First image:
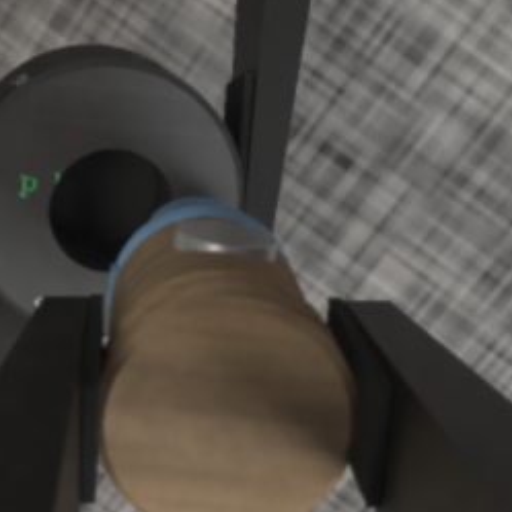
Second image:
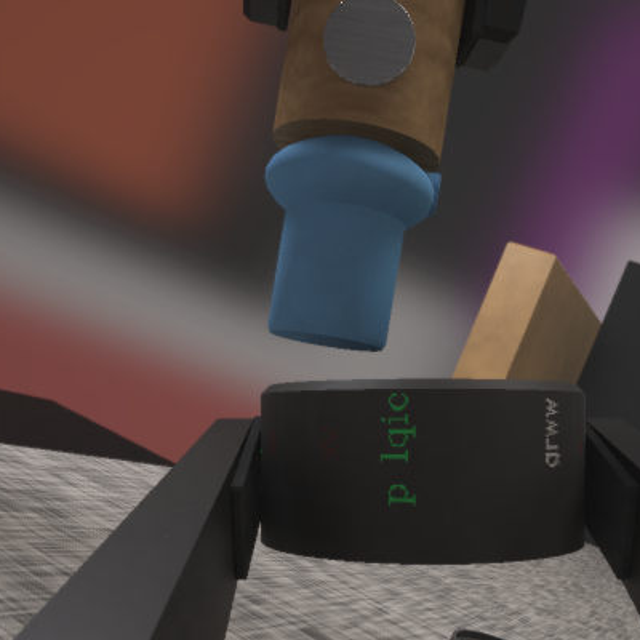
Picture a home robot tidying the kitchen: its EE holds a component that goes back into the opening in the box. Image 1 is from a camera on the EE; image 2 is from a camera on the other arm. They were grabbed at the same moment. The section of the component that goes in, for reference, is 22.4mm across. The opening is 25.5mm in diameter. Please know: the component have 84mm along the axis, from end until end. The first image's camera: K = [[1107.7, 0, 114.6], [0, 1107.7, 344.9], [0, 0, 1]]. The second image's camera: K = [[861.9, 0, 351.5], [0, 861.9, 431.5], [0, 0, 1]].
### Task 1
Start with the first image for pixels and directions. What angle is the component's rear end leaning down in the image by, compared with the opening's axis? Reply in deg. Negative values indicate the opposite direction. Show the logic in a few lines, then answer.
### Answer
Tip at (194,251)
50 mm back along its center line: (210,336)
If it were straight, that would be at (259,339)
The difference has a component of 3.5 px up in the image
At about 6.03 px/mm, that's 3.5 / 6.03 = 0.6 mm
Its rear end leans asin(0.6 / 50) = 1° that way, so its tip points down in the image
Final answer: -1

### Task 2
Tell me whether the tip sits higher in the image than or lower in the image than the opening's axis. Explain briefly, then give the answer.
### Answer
Tip at (194,251), opening at (111,211)
Gap along the axis ≈ 8.6 mm
Pushed straight in, it lands at (185,239)
Its miss has a component of 30.3 px down in the image
Scale that way ≈ 4.8 px/mm
Offset = 30.3 / 4.8 = 6.3 mm
Final answer: Lower

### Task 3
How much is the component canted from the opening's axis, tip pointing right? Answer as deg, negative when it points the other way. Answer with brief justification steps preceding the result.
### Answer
Tip at (194,251)
50 mm back along its center line: (210,336)
If it were straight, that would be at (259,339)
The difference has a component of 49.2 px left
At about 6.29 px/mm, that's 49.2 / 6.29 = 7.8 mm
Its rear end leans asin(7.8 / 50) = 9° that way, so its tip points right
Final answer: 9
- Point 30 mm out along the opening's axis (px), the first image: (135,253)
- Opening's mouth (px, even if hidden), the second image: (412,386)
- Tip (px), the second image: (326,341)
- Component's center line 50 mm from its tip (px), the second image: (367,77)
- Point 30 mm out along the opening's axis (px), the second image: (412,221)
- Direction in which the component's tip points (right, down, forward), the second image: [-0.16, 0.99, 0.00]
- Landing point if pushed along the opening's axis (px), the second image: (326,387)

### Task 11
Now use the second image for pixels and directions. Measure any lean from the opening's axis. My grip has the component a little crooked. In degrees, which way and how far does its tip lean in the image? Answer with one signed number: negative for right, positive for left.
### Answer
9°

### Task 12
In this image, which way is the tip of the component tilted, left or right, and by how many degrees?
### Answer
Left, 9 degrees

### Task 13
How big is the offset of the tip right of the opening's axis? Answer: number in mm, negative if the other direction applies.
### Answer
-15.9

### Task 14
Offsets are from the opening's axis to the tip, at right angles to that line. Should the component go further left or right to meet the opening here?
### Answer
right
